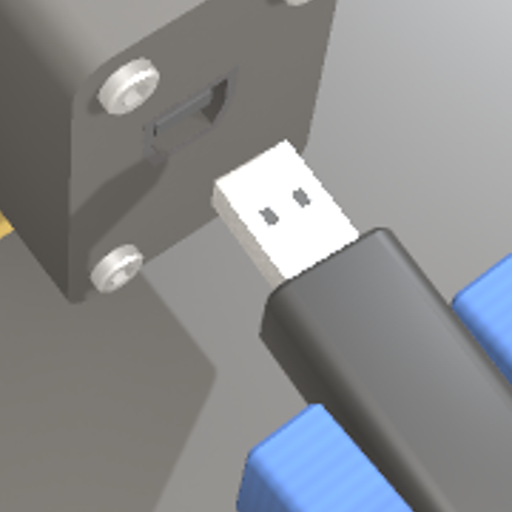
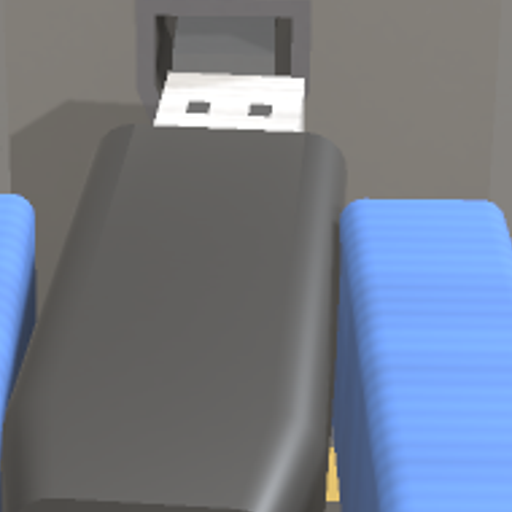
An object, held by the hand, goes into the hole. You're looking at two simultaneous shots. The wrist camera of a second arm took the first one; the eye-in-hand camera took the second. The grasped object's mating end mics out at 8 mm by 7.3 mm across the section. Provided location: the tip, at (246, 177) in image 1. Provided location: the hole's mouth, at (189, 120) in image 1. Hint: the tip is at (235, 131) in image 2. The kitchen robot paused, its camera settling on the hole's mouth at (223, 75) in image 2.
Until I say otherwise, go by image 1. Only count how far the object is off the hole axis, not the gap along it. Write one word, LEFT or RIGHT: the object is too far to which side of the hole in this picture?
RIGHT
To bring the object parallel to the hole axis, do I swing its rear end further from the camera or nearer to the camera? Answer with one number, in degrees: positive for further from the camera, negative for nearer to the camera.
1
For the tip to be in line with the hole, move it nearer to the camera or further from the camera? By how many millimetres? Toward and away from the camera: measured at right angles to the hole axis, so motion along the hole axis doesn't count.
nearer, 1.0 mm
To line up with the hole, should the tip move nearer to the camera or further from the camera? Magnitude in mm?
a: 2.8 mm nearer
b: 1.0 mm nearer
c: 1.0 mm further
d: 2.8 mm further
b
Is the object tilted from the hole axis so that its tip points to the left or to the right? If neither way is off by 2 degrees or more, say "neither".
right
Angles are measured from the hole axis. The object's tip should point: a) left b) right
a
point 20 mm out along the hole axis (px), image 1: (322, 281)
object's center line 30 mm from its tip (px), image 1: (442, 441)
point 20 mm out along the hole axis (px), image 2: (212, 204)
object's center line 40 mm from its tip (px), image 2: (168, 473)
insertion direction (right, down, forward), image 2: [0.05, -0.45, 0.89]
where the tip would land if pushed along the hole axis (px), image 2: (238, 85)
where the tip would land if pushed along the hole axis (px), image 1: (197, 118)
